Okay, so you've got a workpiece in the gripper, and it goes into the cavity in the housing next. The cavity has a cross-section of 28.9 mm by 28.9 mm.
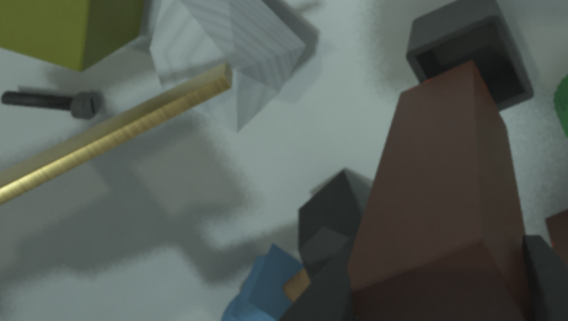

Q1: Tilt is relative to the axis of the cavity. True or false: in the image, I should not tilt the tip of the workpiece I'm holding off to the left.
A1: False
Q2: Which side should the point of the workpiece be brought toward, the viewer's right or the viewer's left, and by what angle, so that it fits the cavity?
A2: The viewer's left, 2°
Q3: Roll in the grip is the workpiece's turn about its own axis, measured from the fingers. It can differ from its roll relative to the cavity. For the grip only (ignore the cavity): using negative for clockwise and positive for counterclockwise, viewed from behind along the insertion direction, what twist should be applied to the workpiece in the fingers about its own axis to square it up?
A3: -27°
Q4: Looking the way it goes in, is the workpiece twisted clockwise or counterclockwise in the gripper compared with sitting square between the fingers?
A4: It's twisted counterclockwise in the gripper.
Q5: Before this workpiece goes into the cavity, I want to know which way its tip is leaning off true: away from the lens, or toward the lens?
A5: Away from the lens
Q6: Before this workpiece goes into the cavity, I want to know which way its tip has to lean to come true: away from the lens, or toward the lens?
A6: Toward the lens
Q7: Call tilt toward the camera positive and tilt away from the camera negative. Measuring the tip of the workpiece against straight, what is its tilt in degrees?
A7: -5°
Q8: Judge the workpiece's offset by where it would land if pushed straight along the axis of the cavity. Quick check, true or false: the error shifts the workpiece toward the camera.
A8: False
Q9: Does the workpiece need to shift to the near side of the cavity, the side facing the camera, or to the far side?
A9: near
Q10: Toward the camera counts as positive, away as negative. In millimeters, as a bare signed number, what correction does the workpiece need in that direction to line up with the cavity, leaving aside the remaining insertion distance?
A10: 5.4
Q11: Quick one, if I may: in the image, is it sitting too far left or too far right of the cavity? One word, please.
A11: left
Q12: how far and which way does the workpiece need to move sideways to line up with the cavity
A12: 6.5 mm right
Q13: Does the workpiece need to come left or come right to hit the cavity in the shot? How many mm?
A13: Right, 6.5 mm
